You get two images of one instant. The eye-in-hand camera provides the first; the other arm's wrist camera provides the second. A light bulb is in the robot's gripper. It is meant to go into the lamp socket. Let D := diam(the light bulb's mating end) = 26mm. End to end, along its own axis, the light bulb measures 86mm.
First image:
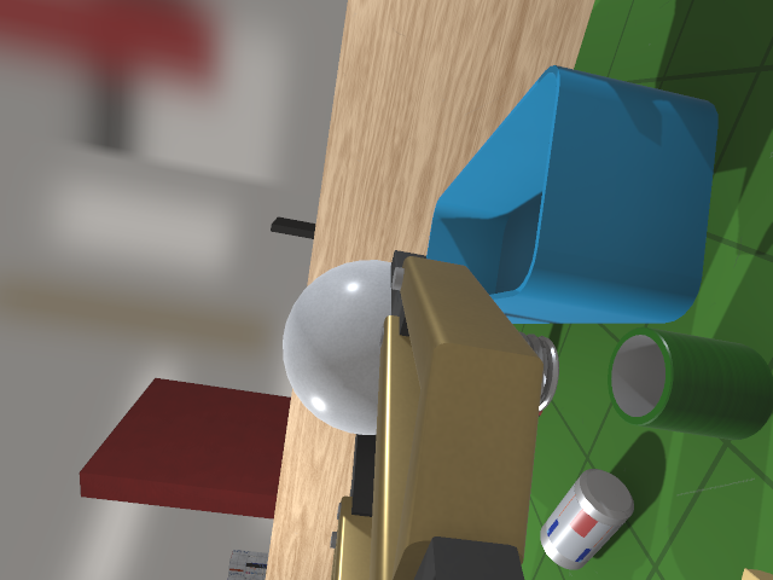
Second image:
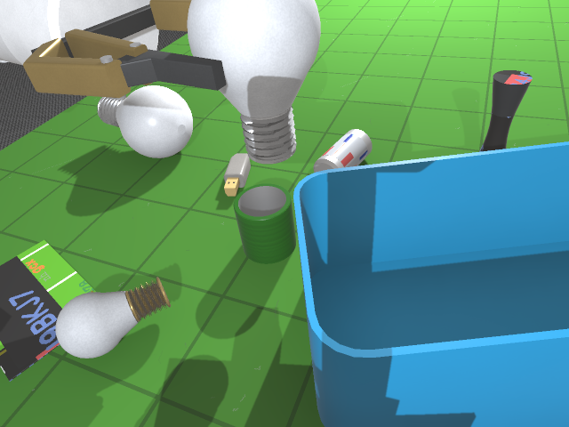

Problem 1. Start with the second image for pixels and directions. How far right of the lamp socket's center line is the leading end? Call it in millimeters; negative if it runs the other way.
9.2
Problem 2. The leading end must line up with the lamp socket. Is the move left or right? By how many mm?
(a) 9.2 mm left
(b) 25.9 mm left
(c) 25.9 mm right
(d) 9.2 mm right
a
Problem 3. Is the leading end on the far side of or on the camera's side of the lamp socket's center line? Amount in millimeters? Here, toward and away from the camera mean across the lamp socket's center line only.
4.2 mm to the far side
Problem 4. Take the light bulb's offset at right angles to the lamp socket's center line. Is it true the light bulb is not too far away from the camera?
No
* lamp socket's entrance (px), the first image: x=636, y=375
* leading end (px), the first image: x=541, y=374
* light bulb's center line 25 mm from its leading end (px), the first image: x=470, y=362
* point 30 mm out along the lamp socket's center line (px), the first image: x=548, y=361
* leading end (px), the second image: x=271, y=150
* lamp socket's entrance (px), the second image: x=262, y=200
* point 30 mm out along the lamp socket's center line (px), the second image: x=254, y=154
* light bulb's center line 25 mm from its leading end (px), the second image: x=265, y=106
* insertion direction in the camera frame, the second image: [0.10, 0.75, 0.65]
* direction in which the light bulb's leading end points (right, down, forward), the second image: [0.10, 0.75, 0.65]
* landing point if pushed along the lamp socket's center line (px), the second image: x=277, y=193
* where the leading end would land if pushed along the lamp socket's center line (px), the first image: x=617, y=386
